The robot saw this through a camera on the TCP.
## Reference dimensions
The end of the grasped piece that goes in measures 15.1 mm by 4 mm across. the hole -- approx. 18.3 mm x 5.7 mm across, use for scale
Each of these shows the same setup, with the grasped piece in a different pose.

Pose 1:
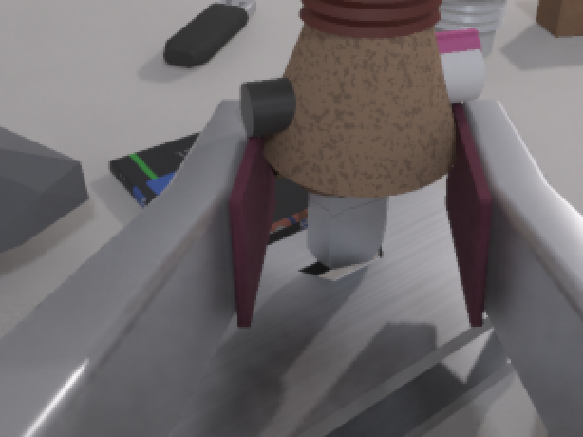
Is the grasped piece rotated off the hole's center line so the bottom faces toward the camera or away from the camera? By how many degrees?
1.9° away

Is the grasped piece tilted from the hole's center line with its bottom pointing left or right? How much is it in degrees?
1.2° left

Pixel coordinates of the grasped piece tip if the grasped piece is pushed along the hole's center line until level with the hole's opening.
(349, 260)

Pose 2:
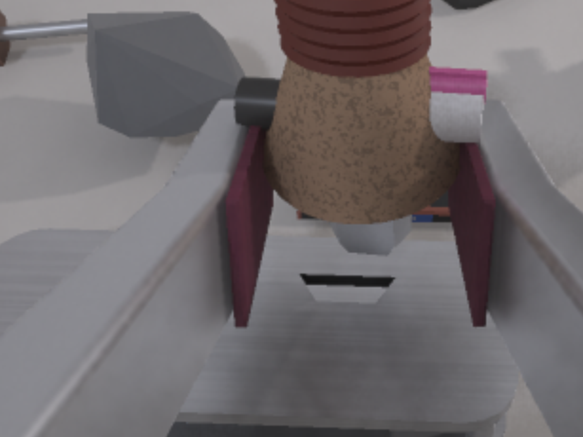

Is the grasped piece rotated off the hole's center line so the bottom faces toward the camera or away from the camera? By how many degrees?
0.0°

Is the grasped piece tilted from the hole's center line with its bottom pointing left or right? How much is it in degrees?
2.8° right

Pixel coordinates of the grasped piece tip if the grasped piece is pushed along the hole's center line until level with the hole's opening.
(368, 271)

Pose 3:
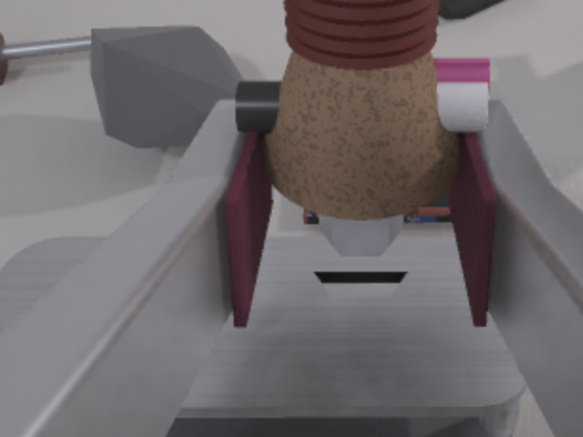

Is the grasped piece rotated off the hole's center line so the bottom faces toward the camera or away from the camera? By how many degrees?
0.0°

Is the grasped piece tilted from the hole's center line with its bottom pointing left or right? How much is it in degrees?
0.0°

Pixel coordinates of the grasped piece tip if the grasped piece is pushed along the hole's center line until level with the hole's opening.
(360, 284)

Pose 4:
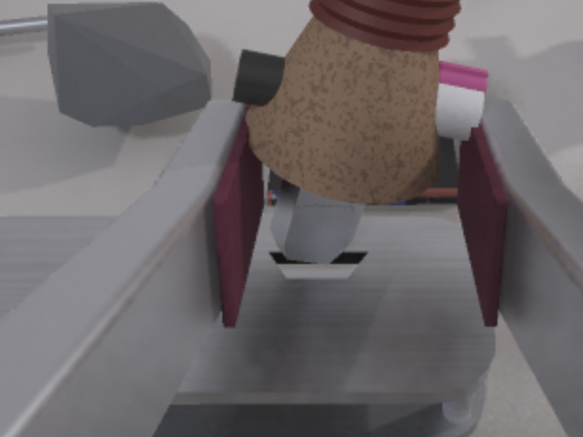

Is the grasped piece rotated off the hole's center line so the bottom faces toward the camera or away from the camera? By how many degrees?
6.9° toward

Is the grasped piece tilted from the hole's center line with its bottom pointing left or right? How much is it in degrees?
15.6° left

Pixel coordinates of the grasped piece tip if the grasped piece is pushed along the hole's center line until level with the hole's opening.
(308, 266)

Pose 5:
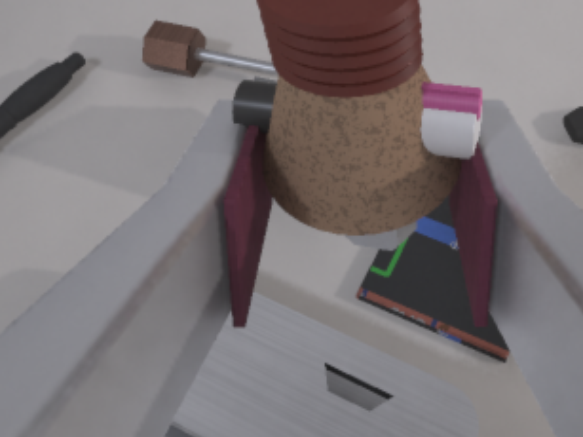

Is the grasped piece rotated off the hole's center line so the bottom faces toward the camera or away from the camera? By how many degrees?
0.9° away

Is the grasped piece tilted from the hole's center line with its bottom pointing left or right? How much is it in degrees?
8.0° right

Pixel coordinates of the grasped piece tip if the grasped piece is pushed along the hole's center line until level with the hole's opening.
(362, 373)

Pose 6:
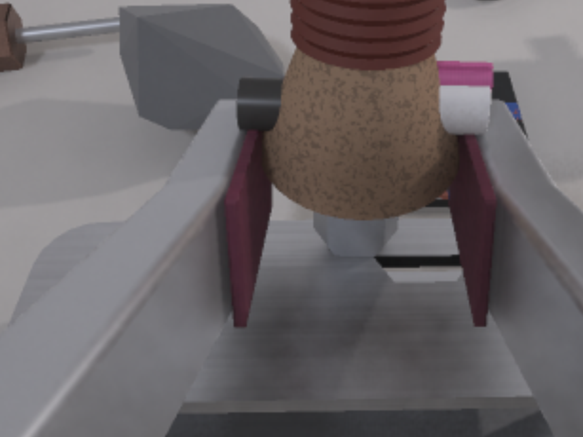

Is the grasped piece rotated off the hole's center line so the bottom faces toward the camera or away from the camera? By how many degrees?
0.1° toward

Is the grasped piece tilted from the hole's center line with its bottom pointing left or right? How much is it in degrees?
2.2° left

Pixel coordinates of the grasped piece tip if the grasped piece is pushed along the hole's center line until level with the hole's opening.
(354, 251)

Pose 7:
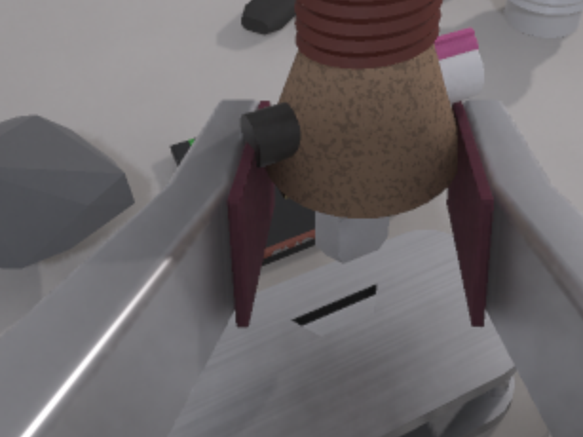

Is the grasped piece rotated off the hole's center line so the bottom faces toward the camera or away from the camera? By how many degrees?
0.9° toward

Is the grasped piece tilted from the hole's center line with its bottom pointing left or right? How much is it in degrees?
1.9° left

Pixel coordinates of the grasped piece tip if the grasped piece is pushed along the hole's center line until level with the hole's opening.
(357, 297)

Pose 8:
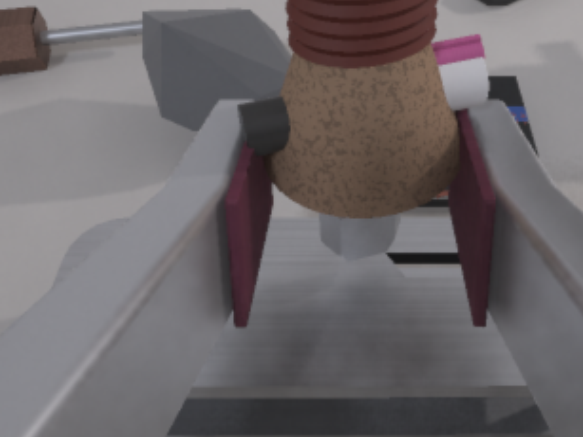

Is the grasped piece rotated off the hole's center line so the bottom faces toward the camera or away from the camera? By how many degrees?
0.8° toward

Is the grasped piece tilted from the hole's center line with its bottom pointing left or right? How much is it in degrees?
0.7° right

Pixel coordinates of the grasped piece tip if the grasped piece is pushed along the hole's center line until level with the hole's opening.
(364, 269)
